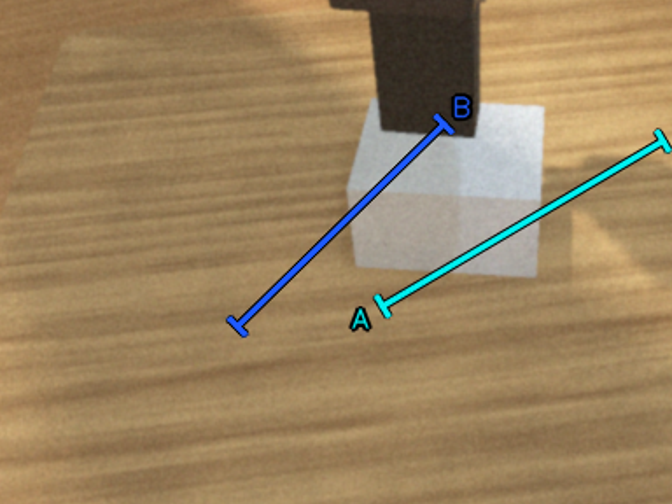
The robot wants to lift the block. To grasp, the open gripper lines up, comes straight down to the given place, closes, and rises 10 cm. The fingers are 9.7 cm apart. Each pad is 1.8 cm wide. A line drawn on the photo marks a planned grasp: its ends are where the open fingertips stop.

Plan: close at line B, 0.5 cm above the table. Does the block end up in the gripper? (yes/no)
no
